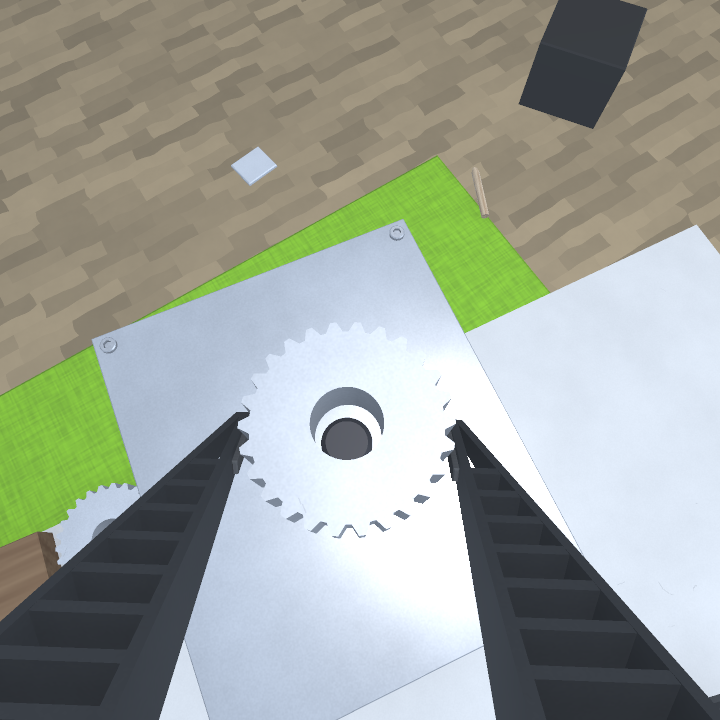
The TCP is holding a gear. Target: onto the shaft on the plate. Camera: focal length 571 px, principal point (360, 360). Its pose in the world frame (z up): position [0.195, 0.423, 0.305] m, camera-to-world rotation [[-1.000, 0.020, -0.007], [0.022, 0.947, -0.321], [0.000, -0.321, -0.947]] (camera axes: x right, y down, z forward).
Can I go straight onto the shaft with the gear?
Yes. It's lined up and straight, so push it straight on.
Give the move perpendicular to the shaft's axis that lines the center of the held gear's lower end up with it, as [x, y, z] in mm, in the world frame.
[0.4, 1.3, 0.0]
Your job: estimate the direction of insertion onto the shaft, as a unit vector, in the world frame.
[0.00, 0.00, -1.00]
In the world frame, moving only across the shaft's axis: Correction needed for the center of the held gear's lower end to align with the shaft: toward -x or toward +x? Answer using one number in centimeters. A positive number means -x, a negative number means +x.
-0.04
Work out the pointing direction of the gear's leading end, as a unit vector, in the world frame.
[0.00, 0.00, -1.00]
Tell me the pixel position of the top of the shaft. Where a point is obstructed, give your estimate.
(346, 442)
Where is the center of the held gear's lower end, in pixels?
(348, 437)
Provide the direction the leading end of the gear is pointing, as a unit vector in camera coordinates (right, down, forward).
[0.00, 0.32, 0.95]
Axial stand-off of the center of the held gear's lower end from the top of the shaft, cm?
Can't tell exactly from nearly end-on: about 0.00 to 0.60 cm. A look from the side would settle it.
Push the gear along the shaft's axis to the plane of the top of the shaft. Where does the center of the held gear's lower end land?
(348, 437)
